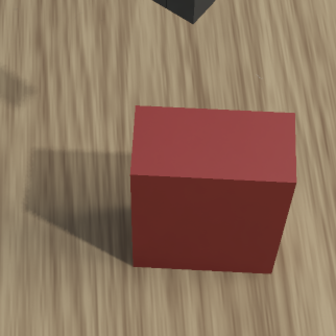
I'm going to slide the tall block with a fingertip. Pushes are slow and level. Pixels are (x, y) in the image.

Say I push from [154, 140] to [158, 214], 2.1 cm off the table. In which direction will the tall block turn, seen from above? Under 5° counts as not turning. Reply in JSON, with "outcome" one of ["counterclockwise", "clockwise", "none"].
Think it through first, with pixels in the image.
In the image, it goes mostly down.
The center of mass is at [208, 195]. Projected to the push's height, it's at [206, 213].
The push's line passes left of the center of mass.
Pushing down, left of the center of mass, turns it counterclockwise.
Answer: {"outcome": "counterclockwise"}
